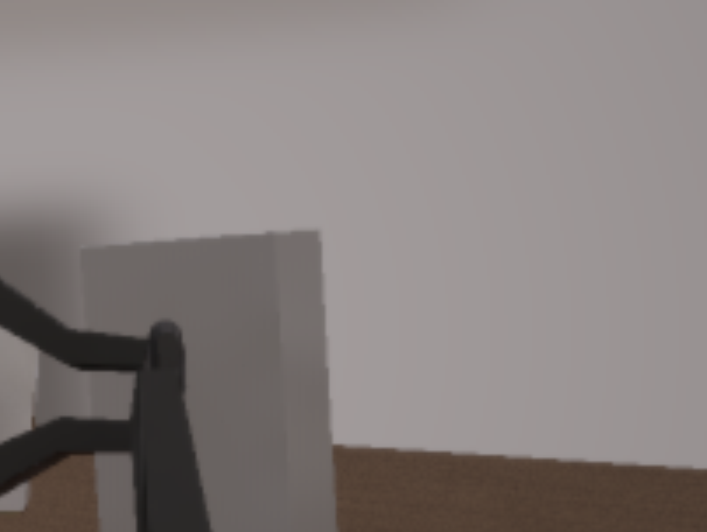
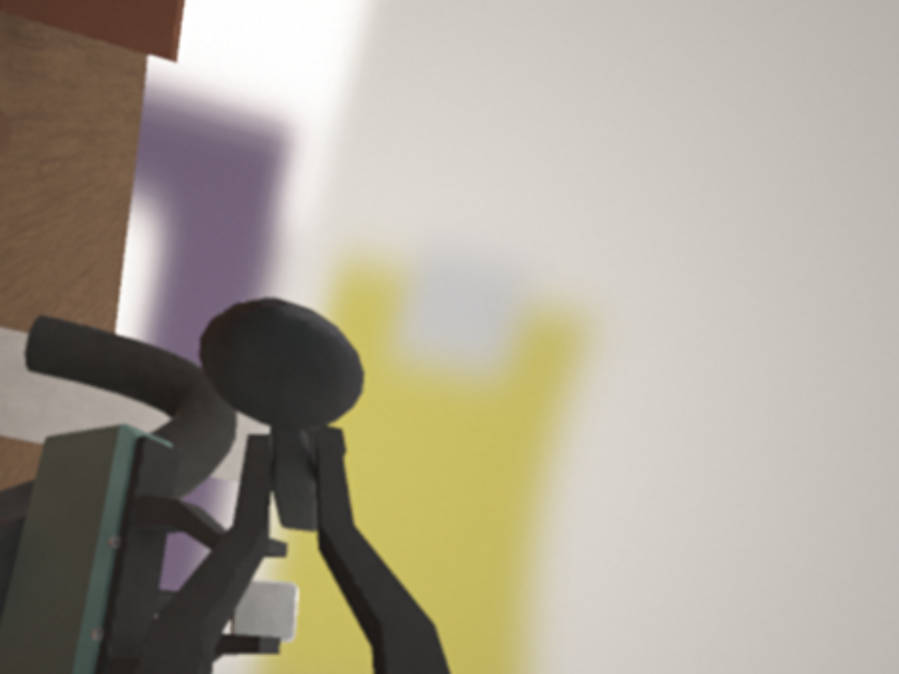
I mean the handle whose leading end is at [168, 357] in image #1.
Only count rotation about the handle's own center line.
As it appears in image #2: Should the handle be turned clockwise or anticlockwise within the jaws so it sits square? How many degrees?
8 degrees anticlockwise
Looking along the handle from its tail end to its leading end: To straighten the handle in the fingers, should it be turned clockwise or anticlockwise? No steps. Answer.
Anticlockwise
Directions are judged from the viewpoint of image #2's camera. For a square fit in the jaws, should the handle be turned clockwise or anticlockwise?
Anticlockwise
